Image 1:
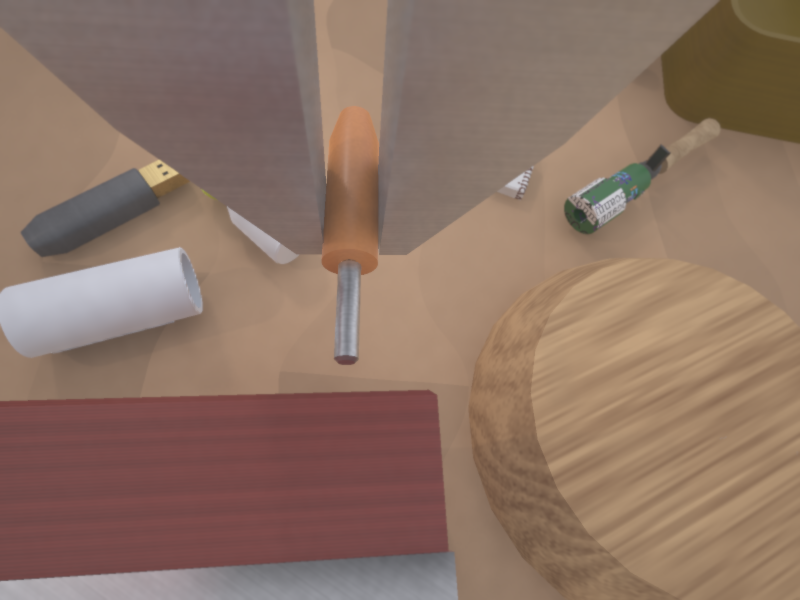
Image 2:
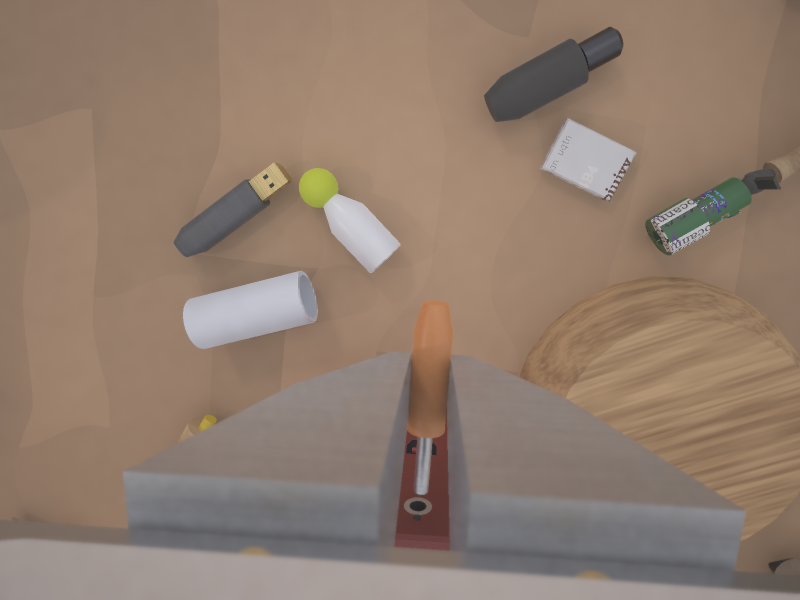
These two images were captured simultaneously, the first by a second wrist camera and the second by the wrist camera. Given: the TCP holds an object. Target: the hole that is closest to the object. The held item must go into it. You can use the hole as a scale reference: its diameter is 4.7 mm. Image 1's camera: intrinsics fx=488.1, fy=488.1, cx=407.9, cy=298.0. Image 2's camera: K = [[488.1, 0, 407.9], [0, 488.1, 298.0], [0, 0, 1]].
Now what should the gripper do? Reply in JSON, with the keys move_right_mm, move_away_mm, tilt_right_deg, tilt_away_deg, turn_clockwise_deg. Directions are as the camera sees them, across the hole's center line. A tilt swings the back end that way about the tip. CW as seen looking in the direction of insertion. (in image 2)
{"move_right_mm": -0.6, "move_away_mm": 3.3, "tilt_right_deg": -2, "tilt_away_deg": -1, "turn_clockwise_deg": 0}
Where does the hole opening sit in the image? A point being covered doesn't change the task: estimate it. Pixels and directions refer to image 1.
[342, 407]
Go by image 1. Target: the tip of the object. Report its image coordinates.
[346, 362]
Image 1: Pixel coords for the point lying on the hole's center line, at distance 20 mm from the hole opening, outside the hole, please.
[343, 293]
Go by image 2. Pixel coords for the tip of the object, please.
[420, 492]
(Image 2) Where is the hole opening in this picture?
[417, 506]
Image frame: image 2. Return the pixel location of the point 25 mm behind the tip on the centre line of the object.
[427, 403]
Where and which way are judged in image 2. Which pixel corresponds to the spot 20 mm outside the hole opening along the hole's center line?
[420, 439]
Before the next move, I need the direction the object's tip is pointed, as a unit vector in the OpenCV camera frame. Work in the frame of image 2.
[-0.07, 0.98, 0.19]
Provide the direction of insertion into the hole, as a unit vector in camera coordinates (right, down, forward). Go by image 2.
[-0.03, 0.98, 0.21]
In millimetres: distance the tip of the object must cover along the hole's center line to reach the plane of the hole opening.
6.5 mm
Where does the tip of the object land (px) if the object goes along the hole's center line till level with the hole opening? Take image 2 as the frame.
[419, 514]
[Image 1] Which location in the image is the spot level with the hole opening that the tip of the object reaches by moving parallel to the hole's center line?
[346, 403]
